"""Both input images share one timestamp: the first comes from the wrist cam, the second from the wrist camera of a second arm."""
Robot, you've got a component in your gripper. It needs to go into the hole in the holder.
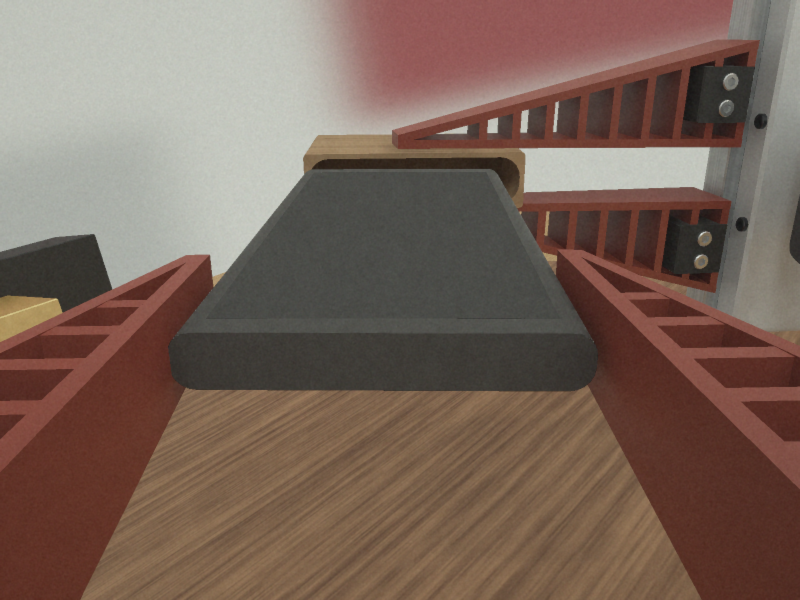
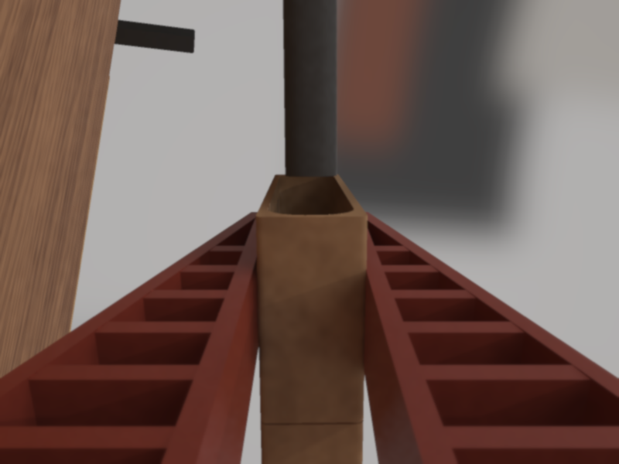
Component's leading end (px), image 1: (400, 183)
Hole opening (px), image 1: (414, 181)
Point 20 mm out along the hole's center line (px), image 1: (417, 195)
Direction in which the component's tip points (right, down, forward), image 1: [0.02, -0.35, 0.94]
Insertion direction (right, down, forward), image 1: [-0.02, -0.35, 0.94]
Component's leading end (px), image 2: (308, 169)
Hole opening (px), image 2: (308, 189)
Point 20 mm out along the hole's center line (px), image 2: (308, 92)
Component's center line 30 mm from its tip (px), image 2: (307, 26)
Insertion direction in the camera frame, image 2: [0.00, 0.98, 0.20]
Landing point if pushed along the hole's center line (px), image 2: (308, 186)
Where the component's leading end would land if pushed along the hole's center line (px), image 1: (400, 181)
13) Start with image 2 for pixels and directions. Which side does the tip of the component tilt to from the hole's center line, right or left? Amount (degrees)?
0°
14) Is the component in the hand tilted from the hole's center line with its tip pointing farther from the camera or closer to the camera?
Closer
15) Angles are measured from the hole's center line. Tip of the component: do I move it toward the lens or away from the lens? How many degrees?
Away from the lens, 3°
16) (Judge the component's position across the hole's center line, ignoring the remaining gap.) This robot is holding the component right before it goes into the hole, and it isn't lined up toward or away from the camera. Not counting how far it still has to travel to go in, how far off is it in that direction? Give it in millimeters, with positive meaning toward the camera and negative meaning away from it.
-4.5 mm
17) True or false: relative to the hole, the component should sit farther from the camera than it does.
False
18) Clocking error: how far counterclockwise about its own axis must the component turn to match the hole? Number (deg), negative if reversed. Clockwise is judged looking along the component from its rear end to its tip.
0
